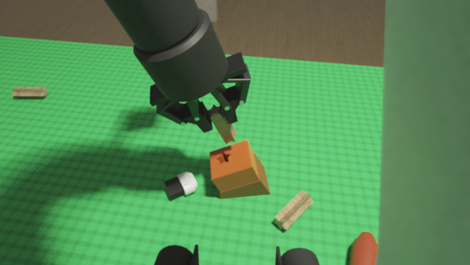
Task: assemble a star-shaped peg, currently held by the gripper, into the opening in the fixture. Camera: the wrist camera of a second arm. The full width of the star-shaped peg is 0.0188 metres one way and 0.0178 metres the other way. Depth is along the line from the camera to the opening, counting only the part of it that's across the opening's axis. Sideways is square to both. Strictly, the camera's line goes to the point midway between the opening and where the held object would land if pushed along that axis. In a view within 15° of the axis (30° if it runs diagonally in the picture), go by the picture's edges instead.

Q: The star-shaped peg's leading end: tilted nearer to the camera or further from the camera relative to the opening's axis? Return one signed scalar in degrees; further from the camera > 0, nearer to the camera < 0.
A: 5
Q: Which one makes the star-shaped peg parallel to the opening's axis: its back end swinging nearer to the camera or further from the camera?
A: Further
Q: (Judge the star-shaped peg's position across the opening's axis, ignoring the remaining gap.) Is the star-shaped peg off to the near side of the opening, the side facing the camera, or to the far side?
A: far
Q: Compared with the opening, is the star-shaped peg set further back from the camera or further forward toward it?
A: Further back
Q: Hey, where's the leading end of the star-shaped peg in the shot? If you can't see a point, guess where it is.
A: x=230, y=138
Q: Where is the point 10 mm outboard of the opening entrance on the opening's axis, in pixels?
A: x=220, y=153
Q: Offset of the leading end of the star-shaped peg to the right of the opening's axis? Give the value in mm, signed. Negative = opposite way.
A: 18.6
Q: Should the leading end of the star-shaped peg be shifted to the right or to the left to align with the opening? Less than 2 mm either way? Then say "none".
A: Left
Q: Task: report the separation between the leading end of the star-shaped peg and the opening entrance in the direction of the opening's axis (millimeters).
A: 13.9
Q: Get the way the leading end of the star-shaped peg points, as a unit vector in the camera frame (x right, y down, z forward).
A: [0.30, 0.58, 0.76]
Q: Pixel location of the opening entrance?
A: x=223, y=158
